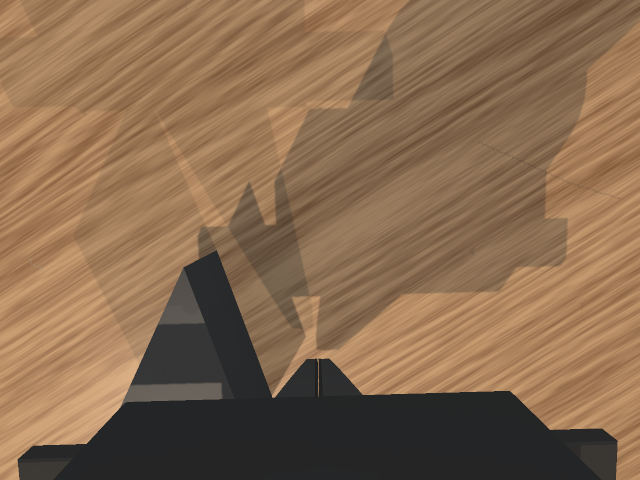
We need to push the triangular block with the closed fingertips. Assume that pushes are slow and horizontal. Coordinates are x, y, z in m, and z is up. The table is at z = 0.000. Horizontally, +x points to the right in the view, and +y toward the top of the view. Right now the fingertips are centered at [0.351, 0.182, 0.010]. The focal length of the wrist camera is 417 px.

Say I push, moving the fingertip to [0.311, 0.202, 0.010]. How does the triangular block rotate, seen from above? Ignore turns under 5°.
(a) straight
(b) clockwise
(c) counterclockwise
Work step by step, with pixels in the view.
The push goes from [318, 366] to [206, 313].
In the view, it goes mostly left.
The center of mass is at [199, 367]. Projected to the push's height, it's at [207, 355].
The push's line passes above the center of mass.
Pushing left, above the center of mass, turns it counterclockwise.
Answer: c

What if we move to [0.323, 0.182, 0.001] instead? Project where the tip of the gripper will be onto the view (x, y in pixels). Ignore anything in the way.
[245, 357]
